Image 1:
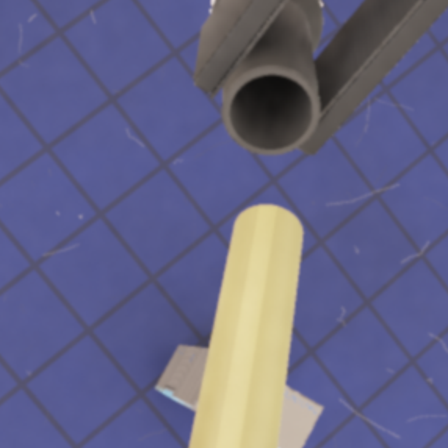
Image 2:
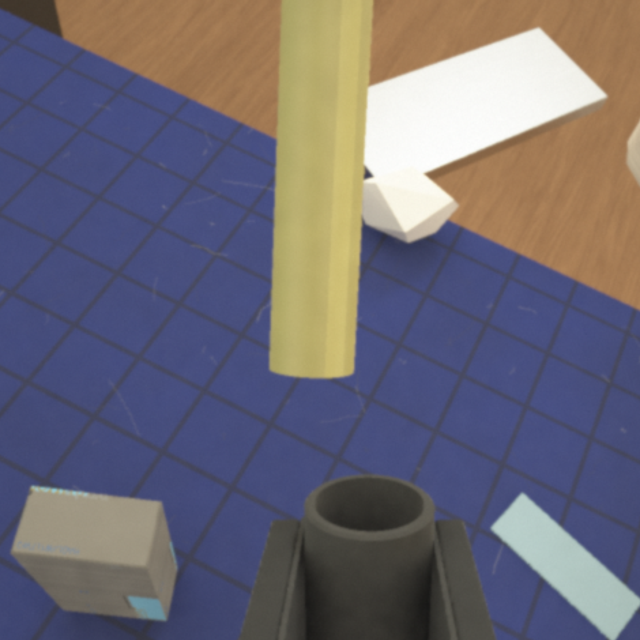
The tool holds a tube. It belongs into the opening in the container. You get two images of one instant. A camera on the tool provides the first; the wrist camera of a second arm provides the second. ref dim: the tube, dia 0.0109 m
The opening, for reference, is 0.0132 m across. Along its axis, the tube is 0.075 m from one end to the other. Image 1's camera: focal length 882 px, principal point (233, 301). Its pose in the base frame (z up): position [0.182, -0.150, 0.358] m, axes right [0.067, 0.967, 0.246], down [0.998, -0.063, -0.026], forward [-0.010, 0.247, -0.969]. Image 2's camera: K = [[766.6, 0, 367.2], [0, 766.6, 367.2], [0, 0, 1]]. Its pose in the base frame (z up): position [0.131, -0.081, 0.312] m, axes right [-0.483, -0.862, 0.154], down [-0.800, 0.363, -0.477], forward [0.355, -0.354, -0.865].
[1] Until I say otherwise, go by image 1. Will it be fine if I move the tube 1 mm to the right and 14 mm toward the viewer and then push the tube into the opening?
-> No. Tilt the tube's back end 7 degrees to the right and 6 degrees toward the viewer, pivoting on its tip. Then make that move, and slide it straight in.
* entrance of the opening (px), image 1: (271, 113)
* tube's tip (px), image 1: (268, 231)
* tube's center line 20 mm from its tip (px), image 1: (253, 322)
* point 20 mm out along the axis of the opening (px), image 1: (274, 178)
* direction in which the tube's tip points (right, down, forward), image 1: [0.13, -0.70, 0.70]
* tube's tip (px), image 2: (311, 369)
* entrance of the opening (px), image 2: (369, 502)
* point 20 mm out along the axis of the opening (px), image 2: (372, 343)
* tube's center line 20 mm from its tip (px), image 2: (318, 212)
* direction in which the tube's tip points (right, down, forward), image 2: [-0.05, 0.98, 0.17]
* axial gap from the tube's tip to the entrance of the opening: 13 mm
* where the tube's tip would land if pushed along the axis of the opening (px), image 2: (312, 458)
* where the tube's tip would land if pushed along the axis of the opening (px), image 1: (266, 189)
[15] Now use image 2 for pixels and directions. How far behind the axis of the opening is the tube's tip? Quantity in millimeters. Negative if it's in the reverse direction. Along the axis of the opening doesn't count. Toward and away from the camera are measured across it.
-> 12
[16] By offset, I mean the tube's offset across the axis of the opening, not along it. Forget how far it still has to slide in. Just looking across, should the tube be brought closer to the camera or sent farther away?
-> closer
